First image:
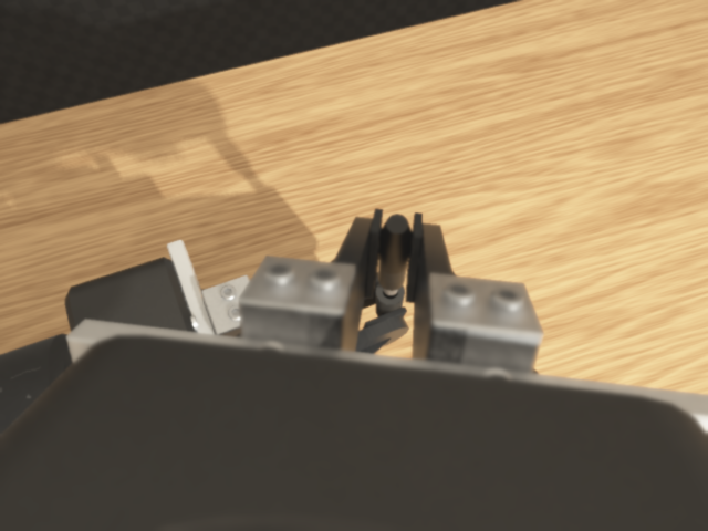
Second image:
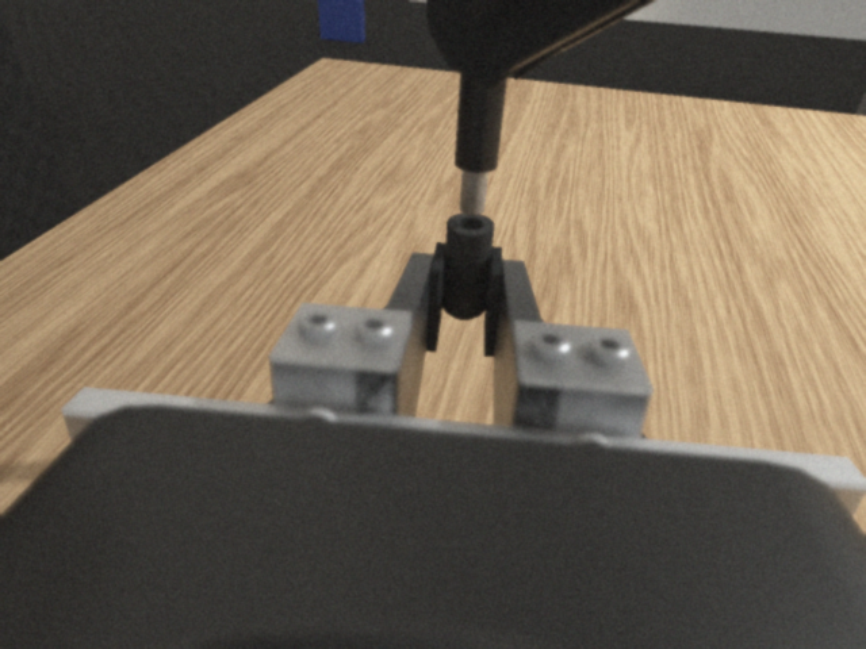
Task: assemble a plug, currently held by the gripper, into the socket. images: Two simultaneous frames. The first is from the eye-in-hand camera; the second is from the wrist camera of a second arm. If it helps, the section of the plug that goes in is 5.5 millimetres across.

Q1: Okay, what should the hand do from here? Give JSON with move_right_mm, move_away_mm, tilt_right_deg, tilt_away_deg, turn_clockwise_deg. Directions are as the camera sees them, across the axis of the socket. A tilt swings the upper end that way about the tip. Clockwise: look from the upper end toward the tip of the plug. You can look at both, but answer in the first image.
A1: {"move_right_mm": 0.0, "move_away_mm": 0.0, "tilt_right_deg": 0, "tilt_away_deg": 0, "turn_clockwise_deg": 0}

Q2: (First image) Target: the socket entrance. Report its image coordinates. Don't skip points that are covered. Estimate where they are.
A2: (390, 291)

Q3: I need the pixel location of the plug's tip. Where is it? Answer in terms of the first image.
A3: (390, 288)

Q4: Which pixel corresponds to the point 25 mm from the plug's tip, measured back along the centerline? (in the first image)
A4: (393, 262)

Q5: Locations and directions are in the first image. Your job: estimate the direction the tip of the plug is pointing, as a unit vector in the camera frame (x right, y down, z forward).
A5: [0.04, 0.37, 0.93]

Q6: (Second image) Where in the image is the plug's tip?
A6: (471, 212)

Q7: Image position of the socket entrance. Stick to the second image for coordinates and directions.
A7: (470, 223)

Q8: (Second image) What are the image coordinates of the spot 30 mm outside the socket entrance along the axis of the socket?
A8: (482, 82)

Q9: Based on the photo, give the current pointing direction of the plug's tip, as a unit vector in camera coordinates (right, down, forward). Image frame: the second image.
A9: [-0.04, 0.78, 0.62]

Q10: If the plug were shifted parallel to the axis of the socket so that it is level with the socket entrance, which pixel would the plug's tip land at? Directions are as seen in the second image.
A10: (470, 223)

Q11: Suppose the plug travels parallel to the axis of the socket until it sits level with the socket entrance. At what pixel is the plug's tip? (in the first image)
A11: (390, 291)
